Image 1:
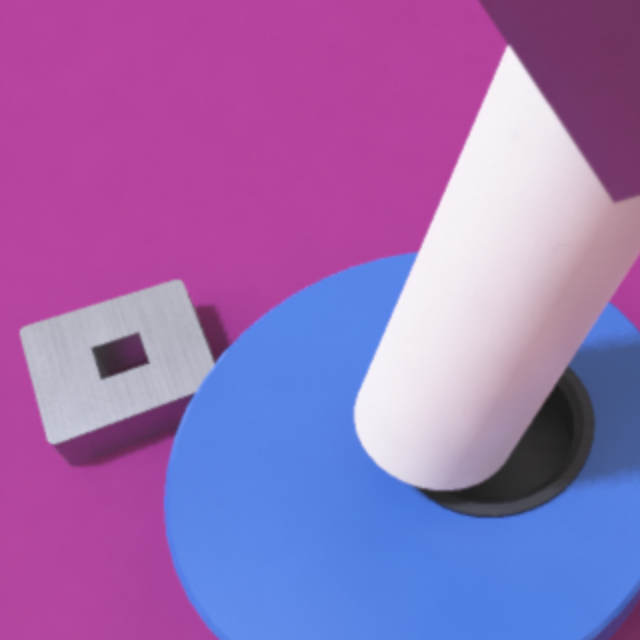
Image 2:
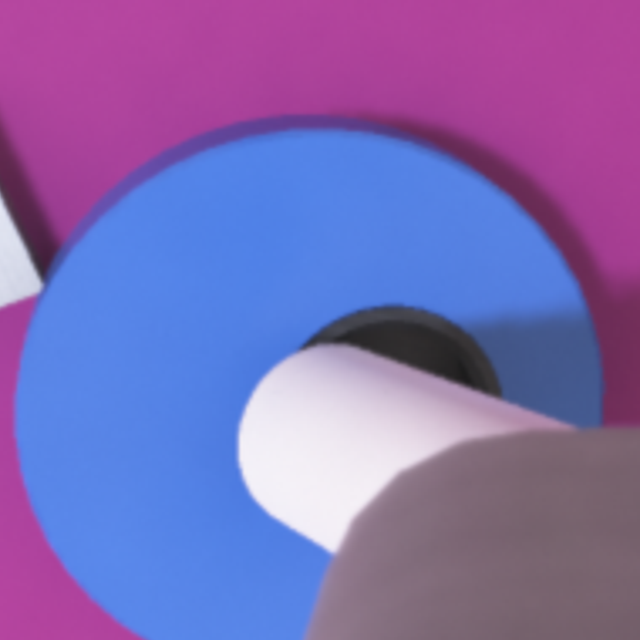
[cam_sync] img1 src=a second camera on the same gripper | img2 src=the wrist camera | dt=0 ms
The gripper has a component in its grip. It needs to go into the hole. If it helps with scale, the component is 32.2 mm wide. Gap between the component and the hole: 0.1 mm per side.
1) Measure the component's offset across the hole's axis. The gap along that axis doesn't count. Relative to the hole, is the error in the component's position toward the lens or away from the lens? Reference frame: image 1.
Toward the lens
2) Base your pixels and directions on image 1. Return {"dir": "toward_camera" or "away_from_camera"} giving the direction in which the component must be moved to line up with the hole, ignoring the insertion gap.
{"dir": "away_from_camera"}
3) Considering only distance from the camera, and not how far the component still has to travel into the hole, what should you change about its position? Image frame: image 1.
Move it farther from the camera
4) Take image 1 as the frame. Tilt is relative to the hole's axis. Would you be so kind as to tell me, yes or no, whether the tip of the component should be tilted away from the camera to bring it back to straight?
Yes
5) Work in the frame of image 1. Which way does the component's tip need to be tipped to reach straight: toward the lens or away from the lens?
Away from the lens, by 6°.
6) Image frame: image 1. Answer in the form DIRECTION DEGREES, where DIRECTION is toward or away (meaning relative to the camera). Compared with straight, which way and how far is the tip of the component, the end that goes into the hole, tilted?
toward 6
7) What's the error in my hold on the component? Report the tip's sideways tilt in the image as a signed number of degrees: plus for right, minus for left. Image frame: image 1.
-20°
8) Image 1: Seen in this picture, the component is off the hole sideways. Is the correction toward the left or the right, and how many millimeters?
Toward the right, 11.9 mm
